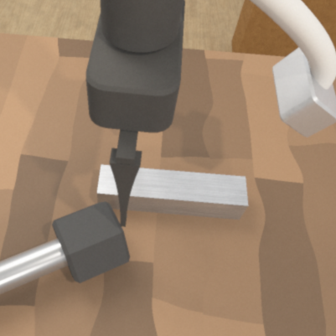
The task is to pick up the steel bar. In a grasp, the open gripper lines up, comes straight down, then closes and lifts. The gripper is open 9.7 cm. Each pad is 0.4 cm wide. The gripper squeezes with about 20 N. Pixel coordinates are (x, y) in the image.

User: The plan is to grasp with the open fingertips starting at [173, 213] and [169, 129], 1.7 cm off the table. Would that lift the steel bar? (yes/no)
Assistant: yes
